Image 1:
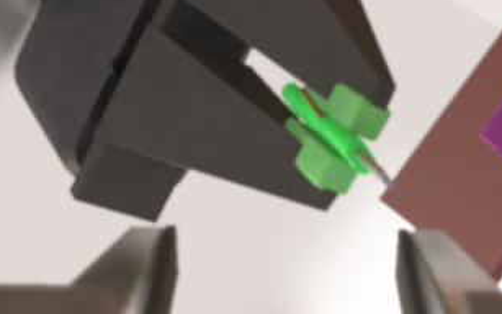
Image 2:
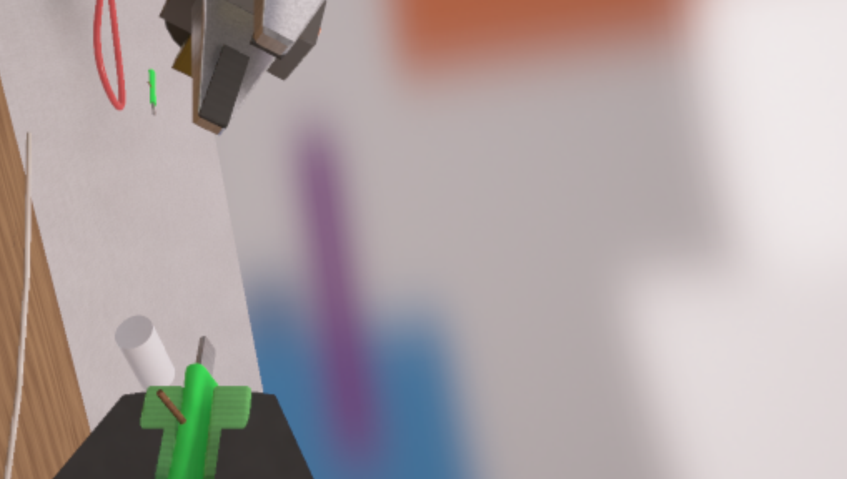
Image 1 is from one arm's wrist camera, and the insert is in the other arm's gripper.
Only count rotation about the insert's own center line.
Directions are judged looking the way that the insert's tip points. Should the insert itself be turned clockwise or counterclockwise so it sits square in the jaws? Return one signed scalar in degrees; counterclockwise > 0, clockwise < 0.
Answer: -26

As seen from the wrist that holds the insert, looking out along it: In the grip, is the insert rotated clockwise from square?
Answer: no

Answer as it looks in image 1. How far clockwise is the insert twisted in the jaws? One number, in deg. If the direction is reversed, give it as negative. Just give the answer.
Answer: +26
